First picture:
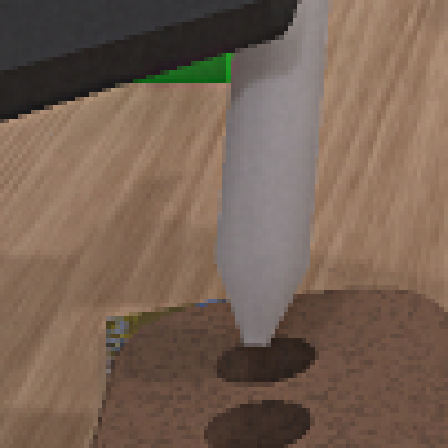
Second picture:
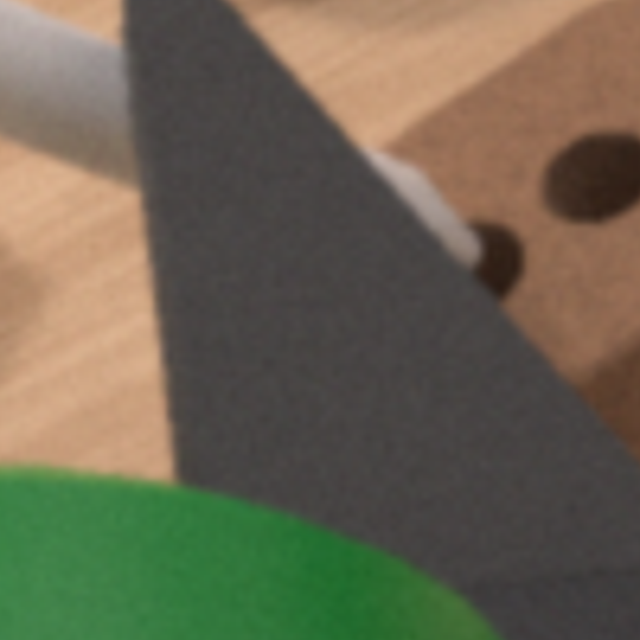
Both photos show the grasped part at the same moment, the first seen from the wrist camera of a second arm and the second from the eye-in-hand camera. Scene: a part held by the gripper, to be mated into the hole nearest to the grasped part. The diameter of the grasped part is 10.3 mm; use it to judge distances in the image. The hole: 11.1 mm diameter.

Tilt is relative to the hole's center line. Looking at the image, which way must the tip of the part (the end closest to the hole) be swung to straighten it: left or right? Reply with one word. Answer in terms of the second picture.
left
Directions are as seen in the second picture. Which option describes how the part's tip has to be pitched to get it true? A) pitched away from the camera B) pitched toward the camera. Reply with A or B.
A
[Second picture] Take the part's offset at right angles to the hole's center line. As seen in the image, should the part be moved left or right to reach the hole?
Left
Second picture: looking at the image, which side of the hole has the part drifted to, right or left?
right
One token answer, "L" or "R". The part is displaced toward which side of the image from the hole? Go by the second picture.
R
